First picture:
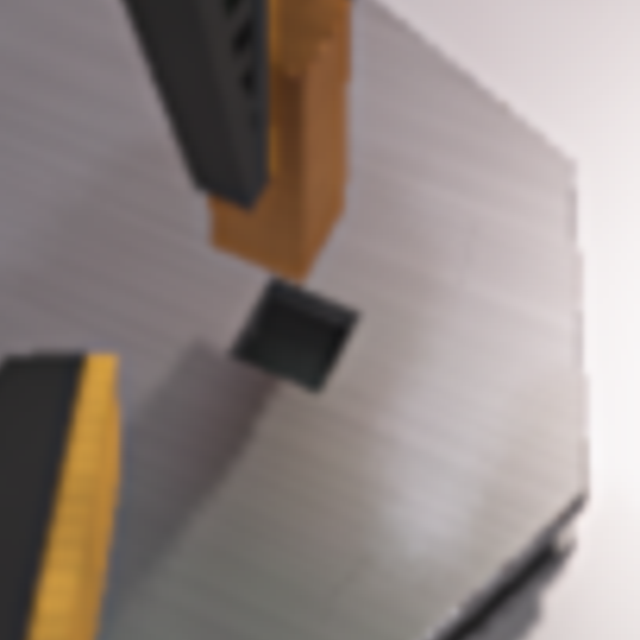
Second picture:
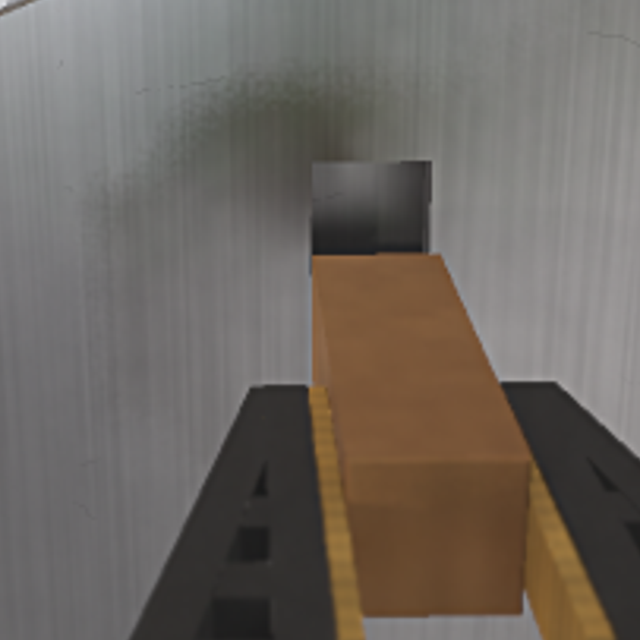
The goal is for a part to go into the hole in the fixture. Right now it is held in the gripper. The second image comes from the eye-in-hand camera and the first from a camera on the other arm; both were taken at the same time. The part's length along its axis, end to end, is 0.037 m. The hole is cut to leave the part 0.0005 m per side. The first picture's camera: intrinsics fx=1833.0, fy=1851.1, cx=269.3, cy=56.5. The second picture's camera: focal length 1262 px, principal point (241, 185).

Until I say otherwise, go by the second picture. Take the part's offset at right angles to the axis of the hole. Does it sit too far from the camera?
Yes.
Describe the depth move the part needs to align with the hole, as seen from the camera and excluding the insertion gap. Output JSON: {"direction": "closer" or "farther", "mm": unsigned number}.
{"direction": "closer", "mm": 2}
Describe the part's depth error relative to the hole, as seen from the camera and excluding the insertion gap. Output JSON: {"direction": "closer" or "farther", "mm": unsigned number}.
{"direction": "farther", "mm": 2}
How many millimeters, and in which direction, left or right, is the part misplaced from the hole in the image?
2 mm, left
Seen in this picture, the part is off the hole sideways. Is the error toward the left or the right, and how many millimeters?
Toward the left, 2 mm
